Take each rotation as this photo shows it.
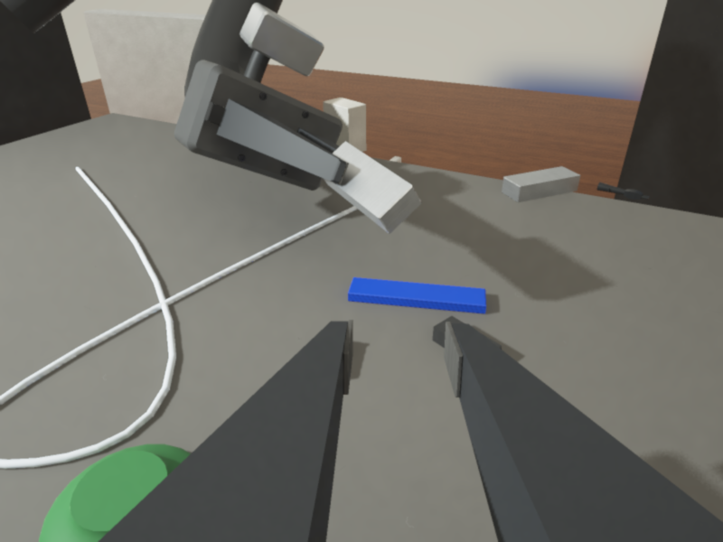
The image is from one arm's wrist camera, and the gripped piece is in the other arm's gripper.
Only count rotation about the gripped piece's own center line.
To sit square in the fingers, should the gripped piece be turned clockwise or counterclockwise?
Counterclockwise
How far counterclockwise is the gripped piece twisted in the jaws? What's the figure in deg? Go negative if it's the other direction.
-27
